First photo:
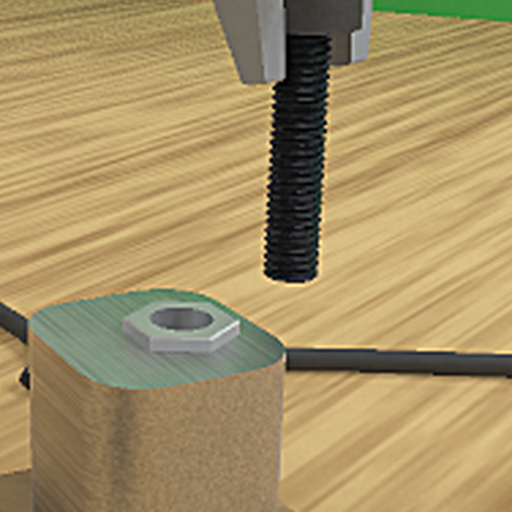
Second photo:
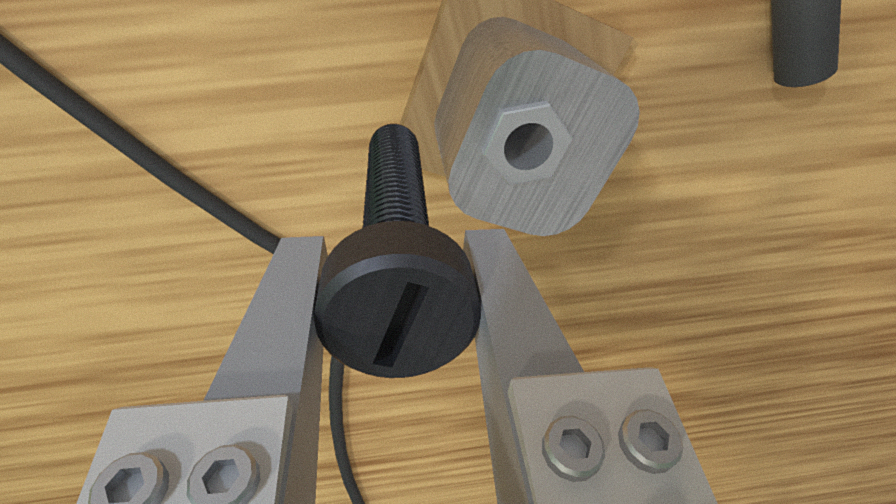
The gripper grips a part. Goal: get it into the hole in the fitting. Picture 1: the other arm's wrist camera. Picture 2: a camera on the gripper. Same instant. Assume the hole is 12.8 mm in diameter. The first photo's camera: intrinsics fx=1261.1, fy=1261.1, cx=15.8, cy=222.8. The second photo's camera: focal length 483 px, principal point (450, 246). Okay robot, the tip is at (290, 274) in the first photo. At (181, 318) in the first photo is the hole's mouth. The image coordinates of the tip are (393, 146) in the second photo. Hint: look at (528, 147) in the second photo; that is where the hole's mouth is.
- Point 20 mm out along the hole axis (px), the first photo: (183, 223)
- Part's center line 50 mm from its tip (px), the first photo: (303, 43)
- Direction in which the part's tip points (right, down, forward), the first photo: [0.01, 0.96, 0.29]
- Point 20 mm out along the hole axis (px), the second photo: (551, 183)
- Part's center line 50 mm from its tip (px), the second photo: (397, 271)
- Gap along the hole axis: 1.2 mm
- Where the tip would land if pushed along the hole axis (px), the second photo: (393, 144)
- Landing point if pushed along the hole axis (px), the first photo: (289, 279)
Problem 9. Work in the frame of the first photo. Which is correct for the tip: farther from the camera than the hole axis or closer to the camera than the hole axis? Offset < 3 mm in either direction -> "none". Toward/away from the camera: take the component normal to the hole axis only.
Farther
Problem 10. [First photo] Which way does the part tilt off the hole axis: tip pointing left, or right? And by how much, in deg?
Left, 1°
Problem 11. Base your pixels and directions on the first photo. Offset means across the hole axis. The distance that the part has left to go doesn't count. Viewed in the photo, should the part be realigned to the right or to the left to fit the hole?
Left
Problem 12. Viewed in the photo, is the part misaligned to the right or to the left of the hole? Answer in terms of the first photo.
Right
